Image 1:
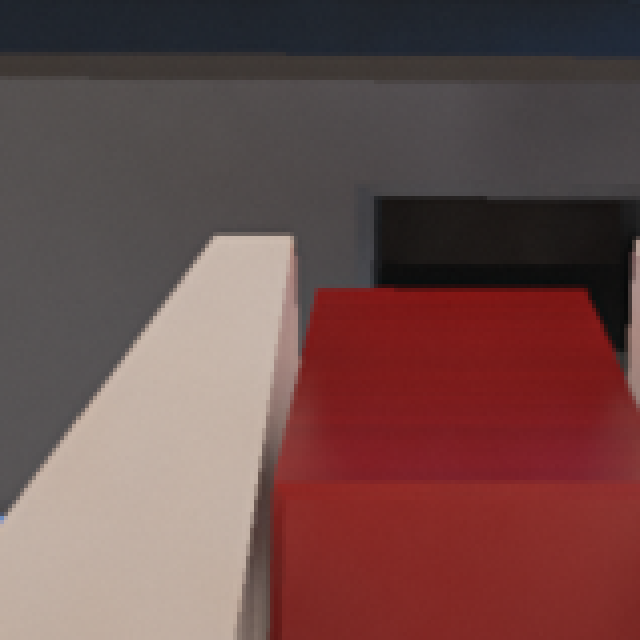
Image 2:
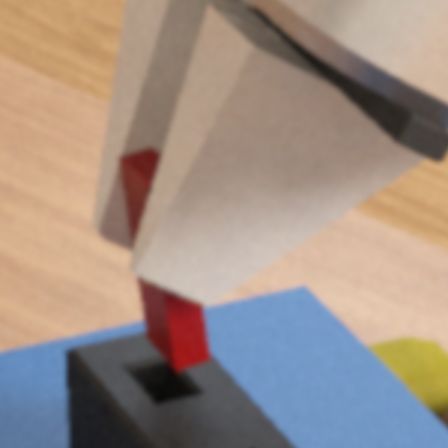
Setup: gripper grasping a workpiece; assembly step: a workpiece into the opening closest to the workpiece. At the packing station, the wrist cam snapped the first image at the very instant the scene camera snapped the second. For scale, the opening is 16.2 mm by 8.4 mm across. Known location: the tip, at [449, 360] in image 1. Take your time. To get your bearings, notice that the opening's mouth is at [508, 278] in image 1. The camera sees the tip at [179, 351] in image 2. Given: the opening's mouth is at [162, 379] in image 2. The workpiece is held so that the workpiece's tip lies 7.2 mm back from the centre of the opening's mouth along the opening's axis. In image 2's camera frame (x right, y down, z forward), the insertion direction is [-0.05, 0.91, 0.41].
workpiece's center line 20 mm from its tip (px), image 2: [165, 261]
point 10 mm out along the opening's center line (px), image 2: [161, 333]
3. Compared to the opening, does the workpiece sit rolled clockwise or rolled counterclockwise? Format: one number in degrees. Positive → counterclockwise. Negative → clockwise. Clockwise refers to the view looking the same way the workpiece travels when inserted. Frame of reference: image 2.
0
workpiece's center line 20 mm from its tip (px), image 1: [459, 452]
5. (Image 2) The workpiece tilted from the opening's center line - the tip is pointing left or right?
right
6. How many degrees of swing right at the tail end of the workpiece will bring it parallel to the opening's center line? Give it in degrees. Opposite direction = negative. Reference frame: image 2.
+6
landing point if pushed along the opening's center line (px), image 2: [180, 384]
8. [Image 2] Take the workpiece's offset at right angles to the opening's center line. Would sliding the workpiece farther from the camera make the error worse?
No
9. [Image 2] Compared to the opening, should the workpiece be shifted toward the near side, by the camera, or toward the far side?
Toward the far side, 2.4 mm.
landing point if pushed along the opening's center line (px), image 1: [449, 319]
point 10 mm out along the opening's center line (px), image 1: [514, 331]
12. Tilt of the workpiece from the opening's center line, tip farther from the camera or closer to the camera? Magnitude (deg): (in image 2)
1° farther
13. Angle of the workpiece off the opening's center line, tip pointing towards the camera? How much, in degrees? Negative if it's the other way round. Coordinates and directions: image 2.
-1
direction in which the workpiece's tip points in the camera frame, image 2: [0.05, 0.90, 0.44]
